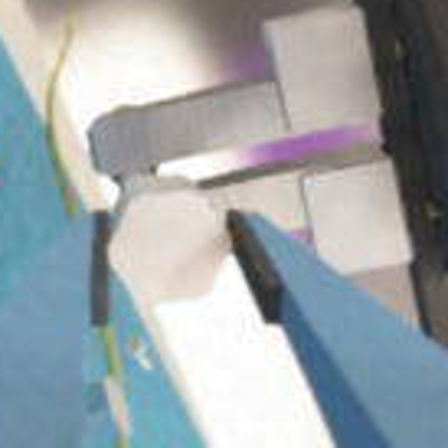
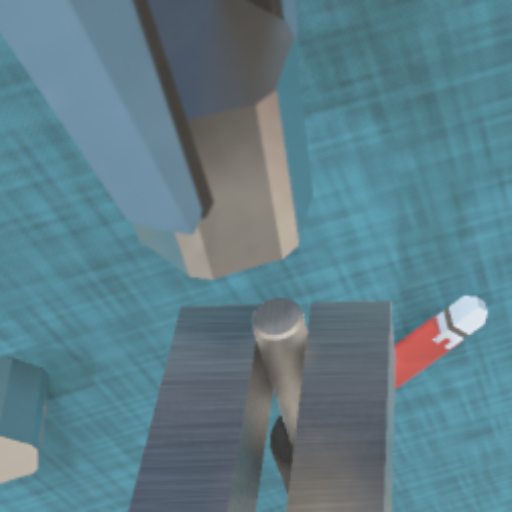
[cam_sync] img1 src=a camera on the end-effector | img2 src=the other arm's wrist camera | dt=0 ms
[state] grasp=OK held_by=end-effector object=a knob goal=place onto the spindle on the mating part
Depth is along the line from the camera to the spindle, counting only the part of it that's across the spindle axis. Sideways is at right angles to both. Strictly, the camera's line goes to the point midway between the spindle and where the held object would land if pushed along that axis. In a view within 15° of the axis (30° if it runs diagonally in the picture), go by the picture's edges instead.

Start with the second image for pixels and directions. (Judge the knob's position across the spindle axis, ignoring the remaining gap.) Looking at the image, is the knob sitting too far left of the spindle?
Yes
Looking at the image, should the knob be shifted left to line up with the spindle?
No
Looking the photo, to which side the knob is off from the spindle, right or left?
Left
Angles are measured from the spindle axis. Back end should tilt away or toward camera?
away
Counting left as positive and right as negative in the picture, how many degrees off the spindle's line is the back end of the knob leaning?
-2.6°
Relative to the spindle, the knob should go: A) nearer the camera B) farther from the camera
B
